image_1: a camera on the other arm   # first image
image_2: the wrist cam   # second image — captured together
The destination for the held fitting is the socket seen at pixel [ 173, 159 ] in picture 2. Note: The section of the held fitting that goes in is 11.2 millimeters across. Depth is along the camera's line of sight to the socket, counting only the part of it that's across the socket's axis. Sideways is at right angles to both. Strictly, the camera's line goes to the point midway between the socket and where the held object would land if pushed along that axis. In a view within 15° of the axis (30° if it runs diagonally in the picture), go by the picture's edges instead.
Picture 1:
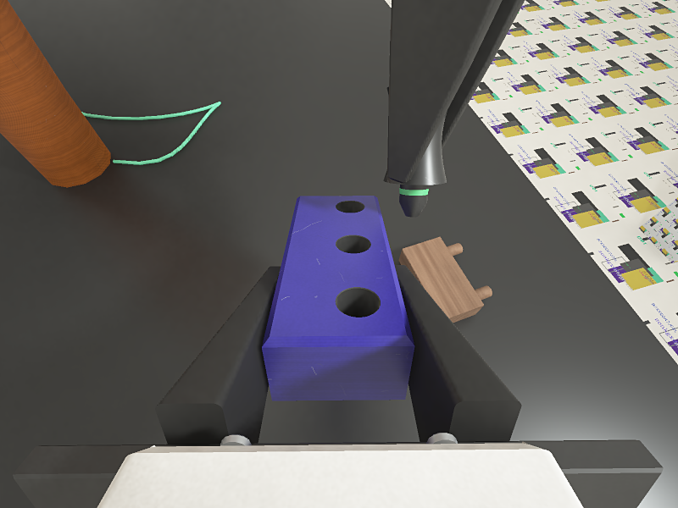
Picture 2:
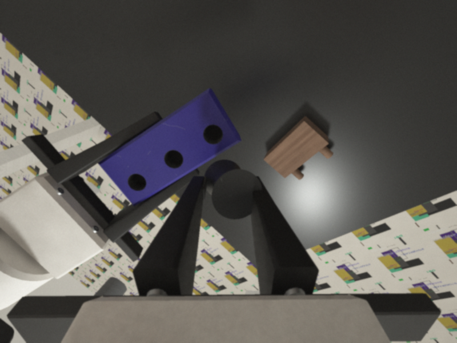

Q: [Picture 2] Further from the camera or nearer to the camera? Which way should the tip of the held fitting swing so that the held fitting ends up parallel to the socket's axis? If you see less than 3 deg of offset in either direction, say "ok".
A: Nearer

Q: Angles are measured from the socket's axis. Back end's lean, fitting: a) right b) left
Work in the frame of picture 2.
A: a
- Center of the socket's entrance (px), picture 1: [353, 243]
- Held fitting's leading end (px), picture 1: [412, 215]
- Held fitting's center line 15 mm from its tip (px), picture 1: [414, 178]
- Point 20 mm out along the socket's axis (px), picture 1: [354, 192]
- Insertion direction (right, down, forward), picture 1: [0.00, 0.83, 0.55]
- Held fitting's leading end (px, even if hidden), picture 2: [219, 174]
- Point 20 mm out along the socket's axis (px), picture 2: [165, 168]
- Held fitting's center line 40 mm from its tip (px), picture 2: [233, 190]
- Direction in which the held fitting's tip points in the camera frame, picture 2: [-0.21, -0.19, 0.96]
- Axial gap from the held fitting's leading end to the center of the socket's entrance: 0.8 mm
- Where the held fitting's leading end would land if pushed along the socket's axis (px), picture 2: [219, 174]
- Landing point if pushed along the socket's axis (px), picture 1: [411, 217]
